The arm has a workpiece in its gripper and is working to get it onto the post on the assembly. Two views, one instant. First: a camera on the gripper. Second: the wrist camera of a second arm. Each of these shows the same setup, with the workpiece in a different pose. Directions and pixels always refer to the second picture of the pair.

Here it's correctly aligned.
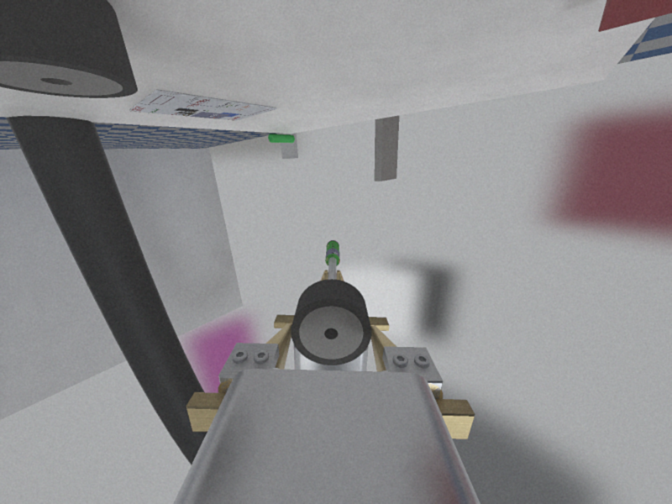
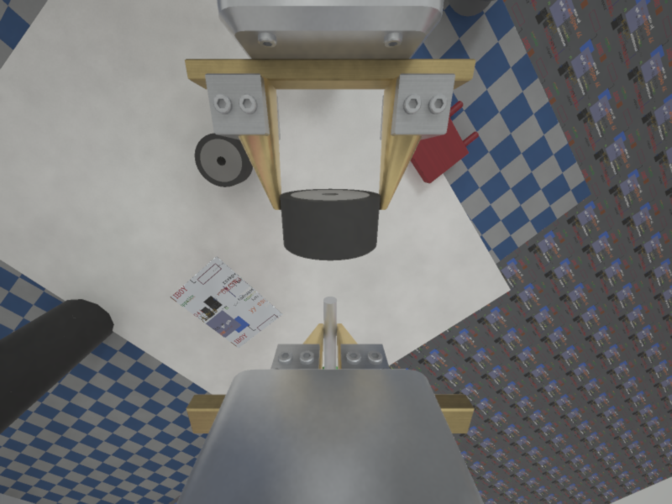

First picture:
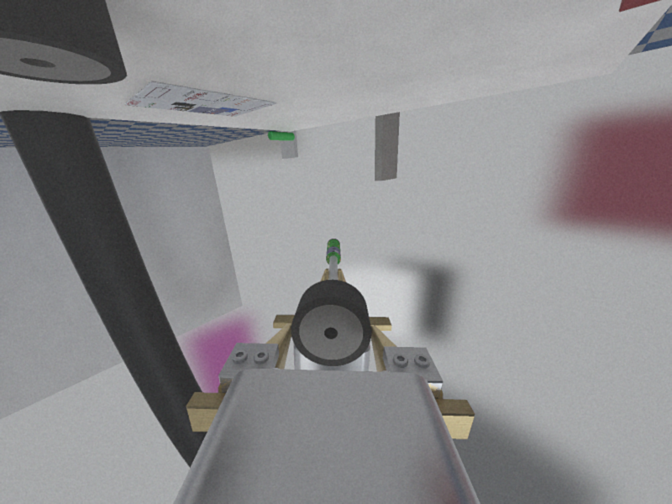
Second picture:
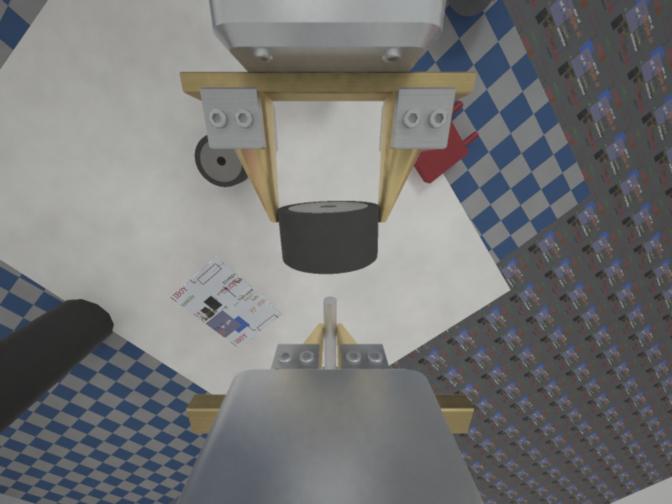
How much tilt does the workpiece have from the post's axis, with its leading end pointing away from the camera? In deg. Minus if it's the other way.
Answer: -2.7

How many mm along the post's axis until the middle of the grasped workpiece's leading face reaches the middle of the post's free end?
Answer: 25.1 mm

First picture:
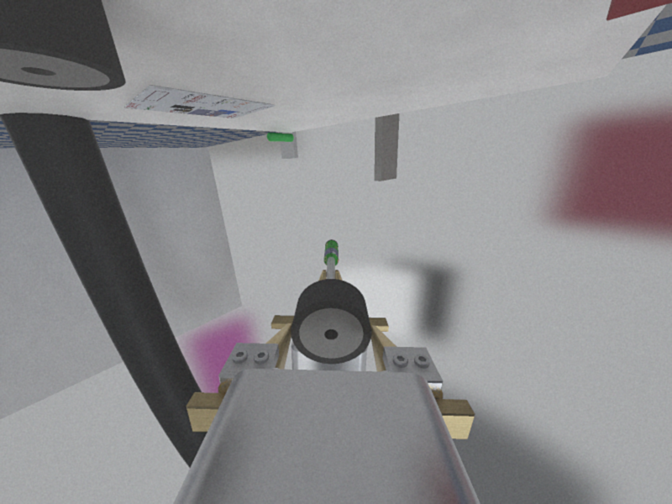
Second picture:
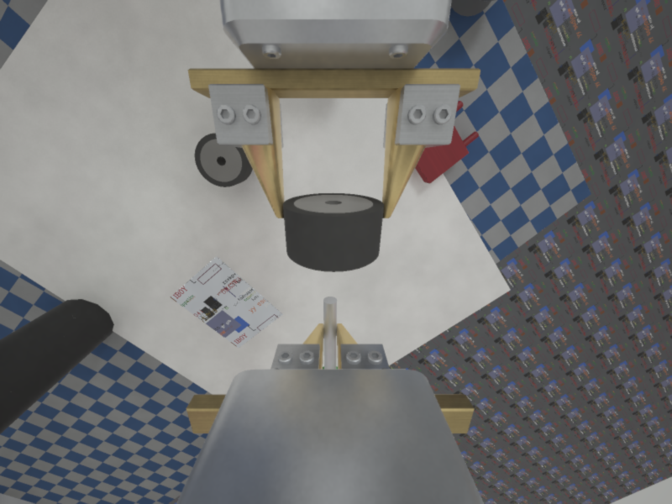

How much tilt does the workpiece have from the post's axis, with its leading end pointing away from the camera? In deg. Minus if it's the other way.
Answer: 3.7

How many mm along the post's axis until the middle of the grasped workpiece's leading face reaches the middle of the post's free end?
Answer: 26.5 mm

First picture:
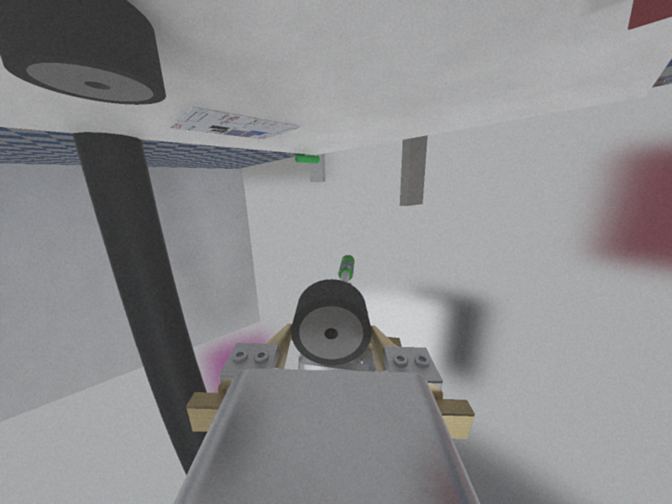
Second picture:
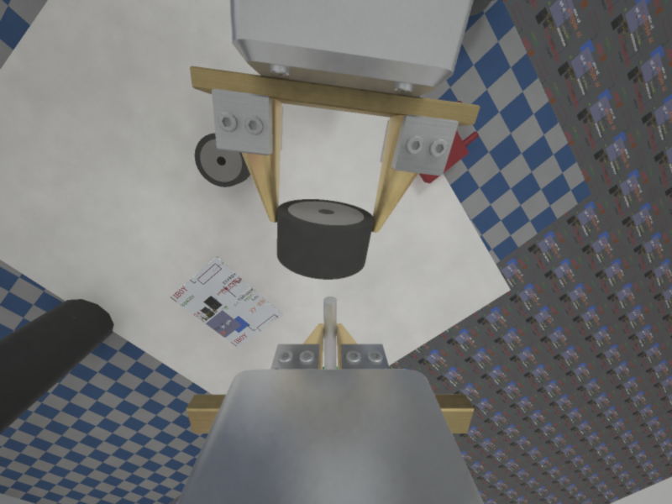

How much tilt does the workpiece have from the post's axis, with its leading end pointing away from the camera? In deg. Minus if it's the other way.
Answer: 5.4

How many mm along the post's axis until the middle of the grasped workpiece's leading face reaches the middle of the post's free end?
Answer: 22.4 mm
